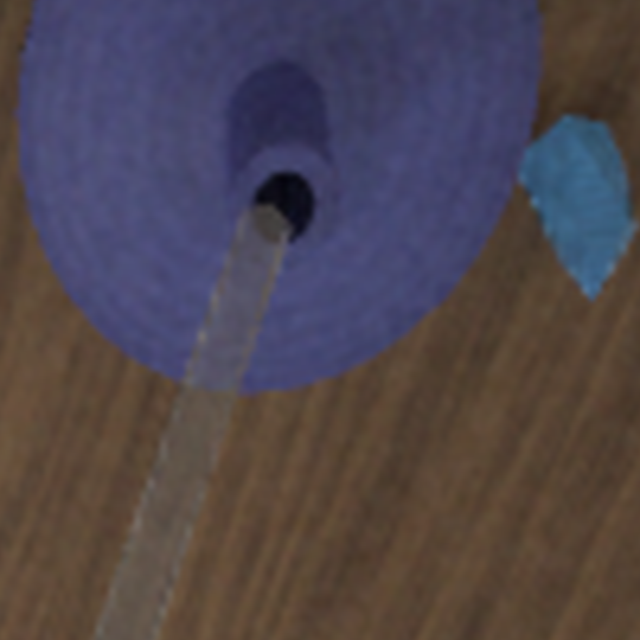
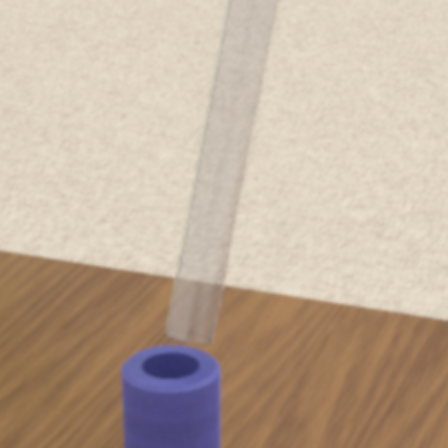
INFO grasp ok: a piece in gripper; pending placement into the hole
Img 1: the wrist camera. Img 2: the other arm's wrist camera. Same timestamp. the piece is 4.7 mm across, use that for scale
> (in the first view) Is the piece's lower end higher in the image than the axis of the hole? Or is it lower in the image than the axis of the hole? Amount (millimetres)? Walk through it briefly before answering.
Tip at (262, 232), hole at (283, 208)
Gap along the axis ≈ 2.5 mm
Pushed straight in, it lands at (262, 224)
Its miss has a component of 16.3 px toward the bottom of the picture
Scale that way ≈ 13.43 px/mm
Offset = 16.3 / 13.43 = 1.2 mm
Final answer: Lower, 1.2 mm
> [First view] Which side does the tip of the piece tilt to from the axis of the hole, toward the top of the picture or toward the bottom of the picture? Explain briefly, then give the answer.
Tip at (262, 232)
50 mm back along its center line: (140, 593)
If it were straight, that would be at (275, 422)
The difference has a component of 188.2 px toward the bottom of the picture
At about 14.4 px/mm, that's 188.2 / 14.4 = 13.1 mm
Its back end leans asin(13.1 / 50) = 15° that way, so its tip points toward the top of the picture
Final answer: Up
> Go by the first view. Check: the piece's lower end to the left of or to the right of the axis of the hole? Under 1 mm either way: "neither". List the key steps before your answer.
Tip at (262, 232), hole at (283, 208)
Gap along the axis ≈ 2.5 mm
Pushed straight in, it lands at (262, 224)
Its miss has a component of 18.8 px to the left
Scale that way ≈ 11.5 px/mm
Offset = 18.8 / 11.5 = 1.6 mm
Final answer: Left
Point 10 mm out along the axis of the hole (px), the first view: (286, 240)
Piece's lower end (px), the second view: (188, 336)
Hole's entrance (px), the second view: (170, 365)
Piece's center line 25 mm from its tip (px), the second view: (239, 76)
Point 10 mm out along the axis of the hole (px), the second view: (168, 269)
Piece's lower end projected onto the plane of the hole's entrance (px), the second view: (189, 360)
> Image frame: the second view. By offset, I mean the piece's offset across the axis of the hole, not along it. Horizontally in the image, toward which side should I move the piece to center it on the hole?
The left.
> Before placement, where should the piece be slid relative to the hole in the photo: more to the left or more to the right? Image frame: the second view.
It should be slid more to the left.
